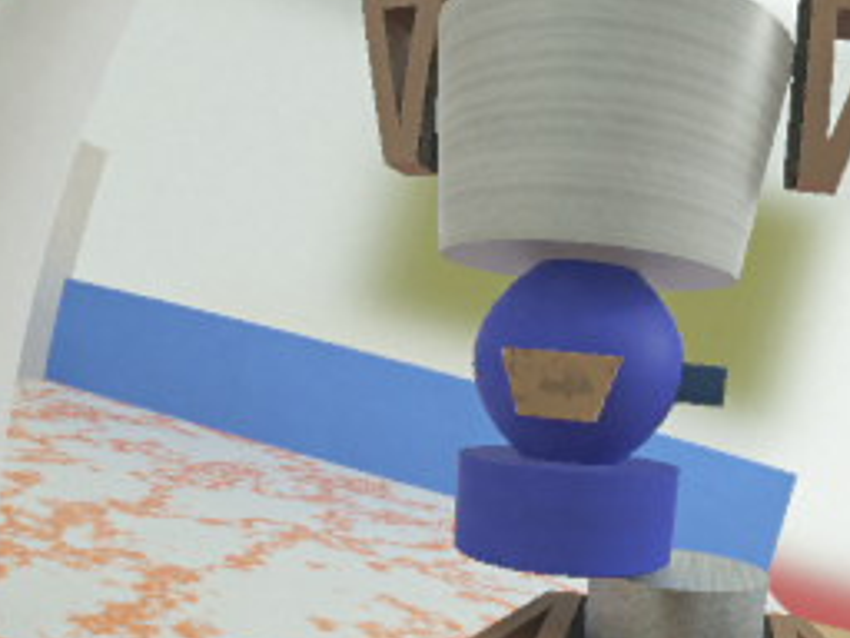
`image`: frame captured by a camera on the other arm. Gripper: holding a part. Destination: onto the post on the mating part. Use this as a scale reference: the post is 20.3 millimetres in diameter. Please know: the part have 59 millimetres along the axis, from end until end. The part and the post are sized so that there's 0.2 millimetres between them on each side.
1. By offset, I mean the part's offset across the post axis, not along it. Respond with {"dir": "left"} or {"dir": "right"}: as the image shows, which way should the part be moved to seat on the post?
{"dir": "right"}
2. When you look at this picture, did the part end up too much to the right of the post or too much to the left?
left
